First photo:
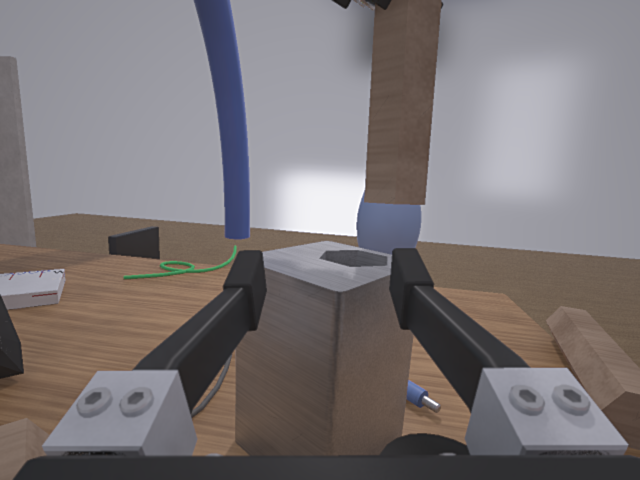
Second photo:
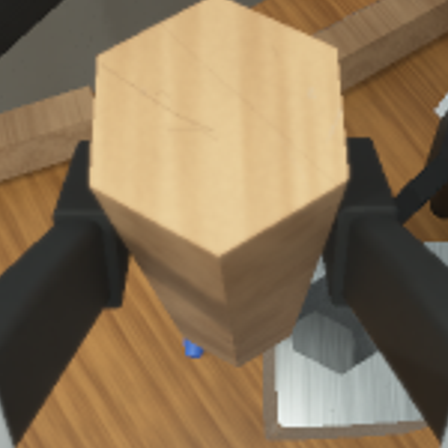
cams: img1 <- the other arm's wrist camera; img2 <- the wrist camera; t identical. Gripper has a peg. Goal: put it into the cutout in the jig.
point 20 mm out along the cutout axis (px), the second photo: (347, 307)
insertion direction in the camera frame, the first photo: [-0.06, 0.98, 0.19]
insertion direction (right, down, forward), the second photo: [0.02, 0.46, 0.89]
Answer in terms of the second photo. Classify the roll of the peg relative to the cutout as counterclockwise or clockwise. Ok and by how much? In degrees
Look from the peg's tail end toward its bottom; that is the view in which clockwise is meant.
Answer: 0 degrees
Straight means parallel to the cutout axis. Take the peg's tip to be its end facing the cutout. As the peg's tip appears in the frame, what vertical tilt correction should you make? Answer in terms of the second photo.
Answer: Tip tilted down
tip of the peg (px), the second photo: (236, 307)
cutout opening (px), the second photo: (338, 321)
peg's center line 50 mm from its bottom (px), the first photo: (400, 109)
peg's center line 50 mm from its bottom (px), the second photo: (233, 270)
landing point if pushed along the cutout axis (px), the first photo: (389, 248)
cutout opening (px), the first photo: (354, 257)
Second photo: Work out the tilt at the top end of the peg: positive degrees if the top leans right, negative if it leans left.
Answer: -2°
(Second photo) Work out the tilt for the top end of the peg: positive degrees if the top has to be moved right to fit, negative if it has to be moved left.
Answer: +2°
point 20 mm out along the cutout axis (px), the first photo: (357, 217)
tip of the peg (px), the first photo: (393, 203)
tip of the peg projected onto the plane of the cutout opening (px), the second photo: (236, 324)
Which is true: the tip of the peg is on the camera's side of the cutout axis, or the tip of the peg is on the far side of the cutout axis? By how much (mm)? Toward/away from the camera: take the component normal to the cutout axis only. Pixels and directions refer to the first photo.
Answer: far side, 29.8 mm
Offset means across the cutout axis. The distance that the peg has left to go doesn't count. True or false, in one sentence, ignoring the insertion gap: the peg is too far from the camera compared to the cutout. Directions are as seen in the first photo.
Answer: True, it is too far from the camera.
